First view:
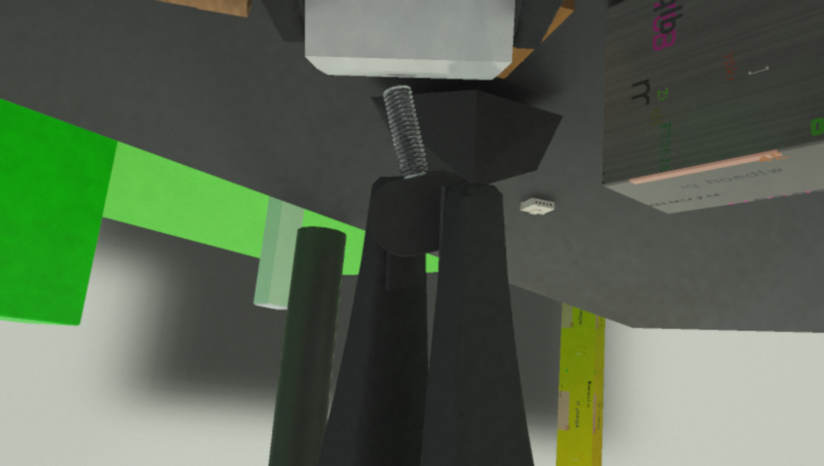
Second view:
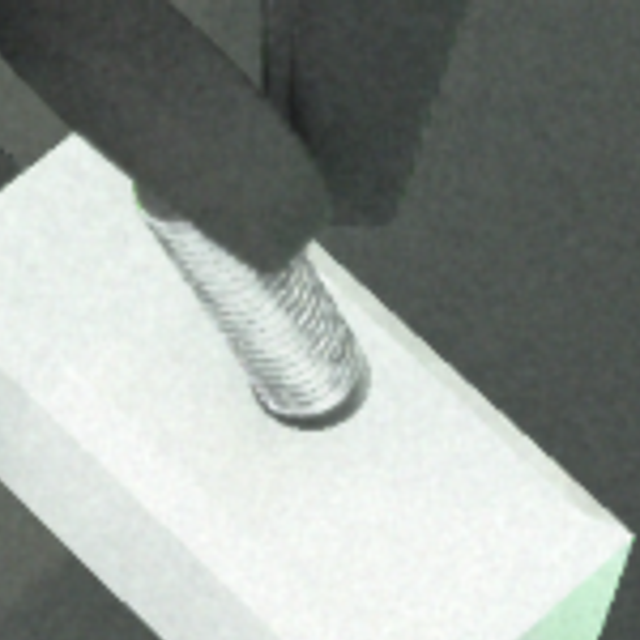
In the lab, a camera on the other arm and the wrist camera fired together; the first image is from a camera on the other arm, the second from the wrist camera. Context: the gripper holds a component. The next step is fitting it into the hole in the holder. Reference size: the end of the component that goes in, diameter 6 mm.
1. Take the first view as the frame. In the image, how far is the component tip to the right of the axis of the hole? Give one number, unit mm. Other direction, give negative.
-1
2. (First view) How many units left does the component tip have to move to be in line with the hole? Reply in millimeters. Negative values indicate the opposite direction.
-1
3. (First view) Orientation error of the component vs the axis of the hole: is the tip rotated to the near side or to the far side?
Far side
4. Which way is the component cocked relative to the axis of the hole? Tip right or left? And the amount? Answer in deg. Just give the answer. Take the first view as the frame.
Left, 13°
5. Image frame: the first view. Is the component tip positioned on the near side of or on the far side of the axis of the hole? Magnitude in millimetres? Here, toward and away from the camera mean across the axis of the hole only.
Near side, 1 mm
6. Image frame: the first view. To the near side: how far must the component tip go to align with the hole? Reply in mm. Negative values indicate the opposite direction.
-1
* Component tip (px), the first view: (396, 90)
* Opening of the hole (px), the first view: (401, 75)
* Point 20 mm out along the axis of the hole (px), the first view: (398, 171)
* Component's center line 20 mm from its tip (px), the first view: (416, 183)
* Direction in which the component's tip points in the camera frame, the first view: [-0.21, -0.97, 0.12]
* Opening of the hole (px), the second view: (310, 376)
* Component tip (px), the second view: (309, 369)
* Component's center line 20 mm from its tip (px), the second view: (181, 161)
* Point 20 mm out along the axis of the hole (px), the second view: (334, 160)
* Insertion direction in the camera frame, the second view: [0.02, 0.31, 0.95]
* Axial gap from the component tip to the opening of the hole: 3 mm
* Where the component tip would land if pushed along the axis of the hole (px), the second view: (306, 399)
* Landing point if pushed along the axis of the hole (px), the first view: (397, 74)
